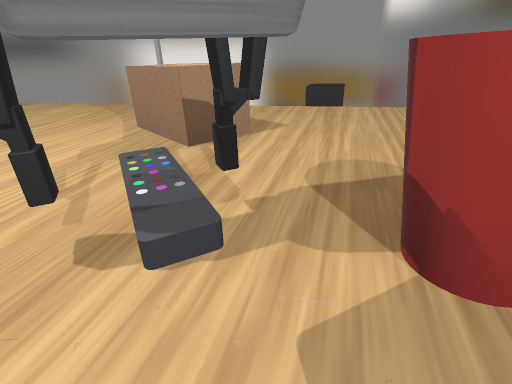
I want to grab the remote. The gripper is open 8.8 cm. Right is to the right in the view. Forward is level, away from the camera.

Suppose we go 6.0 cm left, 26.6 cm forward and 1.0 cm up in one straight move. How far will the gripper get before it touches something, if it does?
About 16.2 cm
